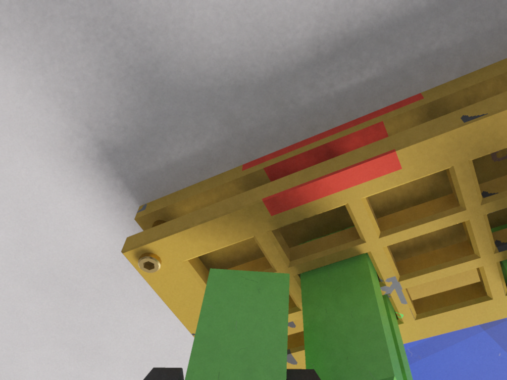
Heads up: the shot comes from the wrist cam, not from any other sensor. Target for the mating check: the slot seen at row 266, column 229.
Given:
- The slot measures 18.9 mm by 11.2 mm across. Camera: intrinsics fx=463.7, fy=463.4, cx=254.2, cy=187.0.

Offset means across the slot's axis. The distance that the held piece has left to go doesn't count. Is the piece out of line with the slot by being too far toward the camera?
Yes
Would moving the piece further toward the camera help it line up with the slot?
No
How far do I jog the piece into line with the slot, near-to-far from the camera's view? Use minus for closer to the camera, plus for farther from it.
+5 mm
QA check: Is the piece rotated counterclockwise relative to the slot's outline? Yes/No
No
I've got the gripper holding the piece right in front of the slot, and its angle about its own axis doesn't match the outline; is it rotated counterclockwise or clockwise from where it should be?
It's rotated 26.5° clockwise from where it should be.
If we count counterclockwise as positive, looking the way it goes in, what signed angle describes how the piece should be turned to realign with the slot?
26.5°
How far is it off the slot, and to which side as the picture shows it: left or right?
5 mm to the right
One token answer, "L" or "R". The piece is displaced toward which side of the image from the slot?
R
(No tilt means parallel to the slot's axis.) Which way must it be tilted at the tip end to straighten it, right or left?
left
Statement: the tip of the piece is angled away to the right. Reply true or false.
true
